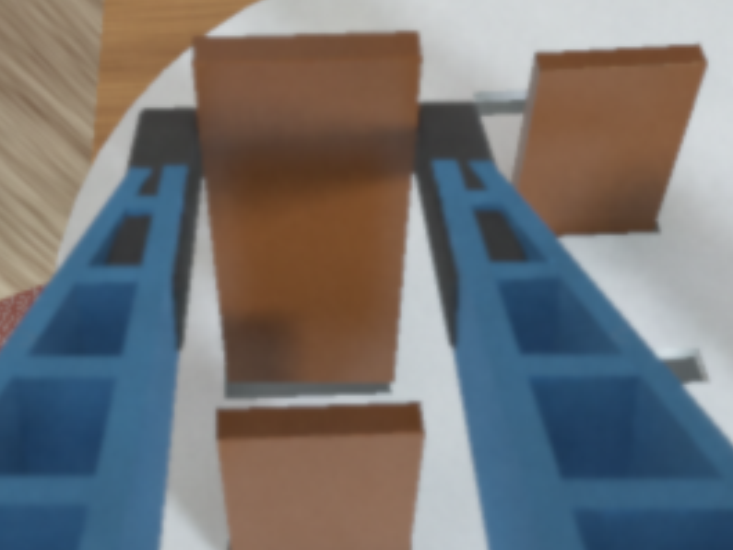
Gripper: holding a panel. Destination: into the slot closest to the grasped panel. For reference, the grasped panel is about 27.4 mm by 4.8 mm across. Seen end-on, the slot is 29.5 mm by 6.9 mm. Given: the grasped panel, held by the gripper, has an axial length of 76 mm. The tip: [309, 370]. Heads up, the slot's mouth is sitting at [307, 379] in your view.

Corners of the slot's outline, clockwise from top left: [223, 365], [388, 359], [392, 393], [224, 399]
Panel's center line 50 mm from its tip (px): [307, 180]
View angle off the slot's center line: 29.5 degrees
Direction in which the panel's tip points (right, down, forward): [0.08, 0.69, 0.72]
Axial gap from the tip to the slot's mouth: 15 mm
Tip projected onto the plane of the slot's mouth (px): [310, 413]
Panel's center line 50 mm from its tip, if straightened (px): [307, 180]

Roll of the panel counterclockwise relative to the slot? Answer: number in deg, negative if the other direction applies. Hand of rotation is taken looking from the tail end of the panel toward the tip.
-2.1

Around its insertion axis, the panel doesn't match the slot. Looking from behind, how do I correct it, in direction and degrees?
Counter-clockwise by 2.1°

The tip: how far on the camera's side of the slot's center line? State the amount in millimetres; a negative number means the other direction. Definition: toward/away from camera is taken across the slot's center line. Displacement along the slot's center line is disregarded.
7

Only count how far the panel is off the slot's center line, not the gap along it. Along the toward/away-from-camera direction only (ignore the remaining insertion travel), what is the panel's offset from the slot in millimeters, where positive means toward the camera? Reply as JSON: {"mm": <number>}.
{"mm": 7}
